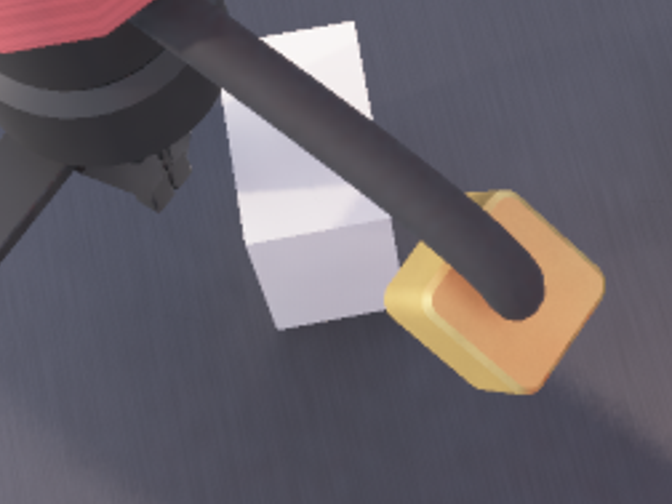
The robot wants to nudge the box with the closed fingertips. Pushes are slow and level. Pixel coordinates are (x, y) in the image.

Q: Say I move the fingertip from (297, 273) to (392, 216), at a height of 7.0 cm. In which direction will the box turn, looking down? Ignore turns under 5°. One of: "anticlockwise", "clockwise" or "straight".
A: anticlockwise
